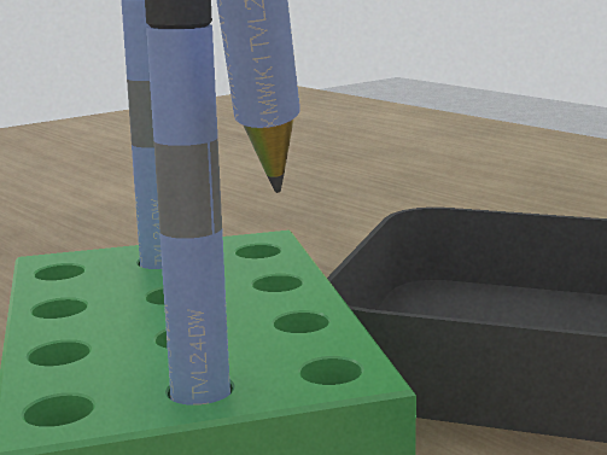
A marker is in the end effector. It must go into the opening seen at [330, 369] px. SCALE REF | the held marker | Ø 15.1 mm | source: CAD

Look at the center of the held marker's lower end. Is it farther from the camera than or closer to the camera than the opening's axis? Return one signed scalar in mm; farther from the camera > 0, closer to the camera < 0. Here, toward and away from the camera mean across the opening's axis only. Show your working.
Bottom at (277, 191), opening at (330, 369)
Gap along the axis ≈ 52.7 mm
Pushed straight in, it lands at (284, 393)
Its miss has a component of 21.3 px closer to the camera
Scale that way ≈ 1.75 px/mm
Offset = 21.3 / 1.75 = 12.2 mm
So: -12.2
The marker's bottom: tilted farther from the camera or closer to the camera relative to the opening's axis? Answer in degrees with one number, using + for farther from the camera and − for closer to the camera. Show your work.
If it were straight, the marker would be seen about 75° from end-on
It's seen about 59° from end-on
Its upper end leans 75 - 59 = 16° closer to the camera, so its bottom points farther from the camera
So: 16
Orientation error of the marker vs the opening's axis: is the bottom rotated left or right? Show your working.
Bottom at (277, 191)
30 mm back along its center line: (262, 76)
If it were straight, that would be at (273, 65)
The difference has a component of 10.1 px left
At about 4.43 px/mm, that's 10.1 / 4.43 = 2.3 mm
Its upper end leans asin(2.3 / 30) = 4° that way, so its bottom points right
So: right
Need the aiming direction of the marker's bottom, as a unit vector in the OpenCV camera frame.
[0.06, 0.86, 0.51]
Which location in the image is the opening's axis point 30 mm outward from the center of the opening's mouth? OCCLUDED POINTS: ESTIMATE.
(328, 262)
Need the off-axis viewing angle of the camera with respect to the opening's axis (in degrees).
64 deg
